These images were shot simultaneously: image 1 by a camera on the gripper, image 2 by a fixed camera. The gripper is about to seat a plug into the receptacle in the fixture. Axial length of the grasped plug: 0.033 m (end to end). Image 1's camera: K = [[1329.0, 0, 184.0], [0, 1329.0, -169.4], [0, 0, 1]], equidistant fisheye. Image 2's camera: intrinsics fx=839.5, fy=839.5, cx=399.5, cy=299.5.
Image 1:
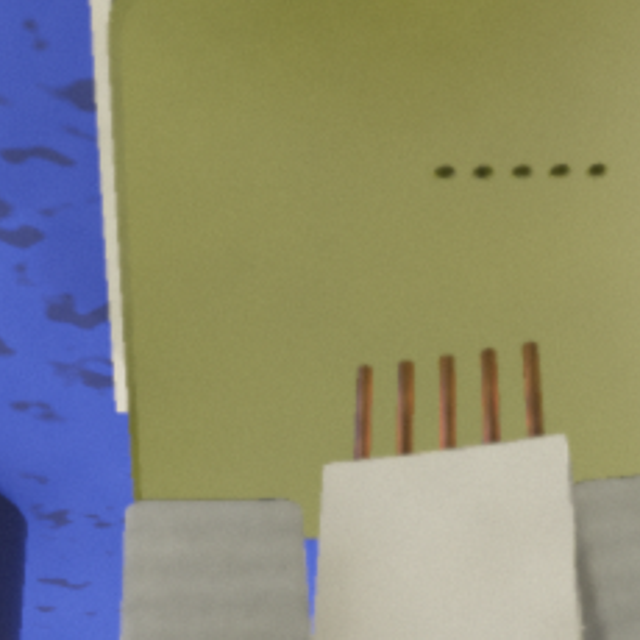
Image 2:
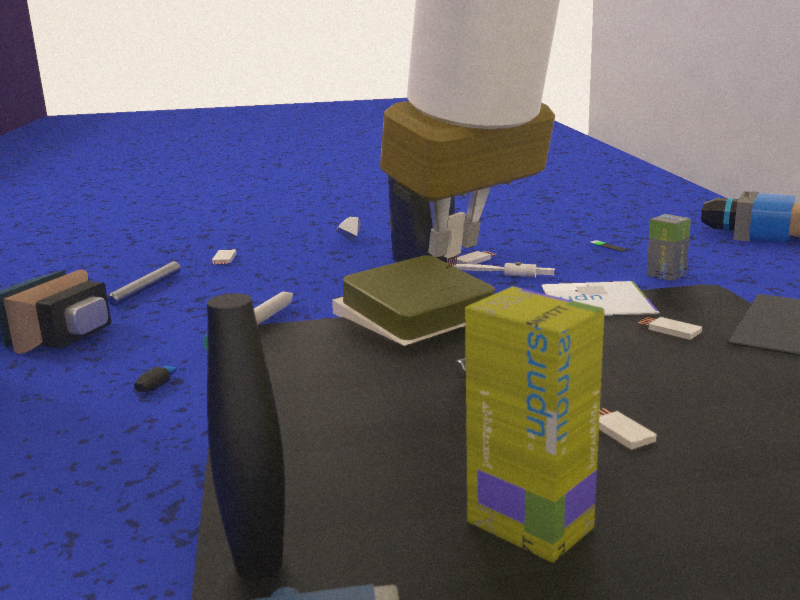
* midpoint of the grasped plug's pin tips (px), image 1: (447, 358)
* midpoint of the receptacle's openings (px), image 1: (521, 172)
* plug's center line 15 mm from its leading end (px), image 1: (448, 579)
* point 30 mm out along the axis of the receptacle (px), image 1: (597, 597)
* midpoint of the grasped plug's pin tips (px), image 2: (451, 266)
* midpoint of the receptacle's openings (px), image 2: (448, 288)
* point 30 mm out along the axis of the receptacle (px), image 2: (450, 242)
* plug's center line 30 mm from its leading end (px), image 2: (456, 219)
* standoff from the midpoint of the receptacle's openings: 11 mm
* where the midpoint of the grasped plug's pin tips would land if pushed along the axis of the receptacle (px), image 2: (450, 283)
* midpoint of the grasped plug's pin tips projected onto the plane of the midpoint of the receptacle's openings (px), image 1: (430, 220)
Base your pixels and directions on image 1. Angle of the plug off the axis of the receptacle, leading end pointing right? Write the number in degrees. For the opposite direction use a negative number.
4
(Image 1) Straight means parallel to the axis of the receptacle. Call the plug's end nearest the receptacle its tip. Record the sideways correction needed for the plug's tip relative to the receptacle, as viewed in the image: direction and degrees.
Left, 4°
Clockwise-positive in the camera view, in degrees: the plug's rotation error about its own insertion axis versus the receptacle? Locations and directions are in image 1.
-19°
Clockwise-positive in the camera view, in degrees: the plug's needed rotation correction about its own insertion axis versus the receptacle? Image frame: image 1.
19°
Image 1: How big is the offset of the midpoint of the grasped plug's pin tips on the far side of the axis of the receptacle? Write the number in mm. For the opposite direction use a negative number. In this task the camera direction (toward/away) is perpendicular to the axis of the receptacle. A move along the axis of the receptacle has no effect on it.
3
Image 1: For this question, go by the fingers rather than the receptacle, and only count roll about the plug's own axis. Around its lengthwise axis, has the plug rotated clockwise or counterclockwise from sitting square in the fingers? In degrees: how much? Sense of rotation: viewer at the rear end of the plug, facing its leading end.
counterclockwise, 19°
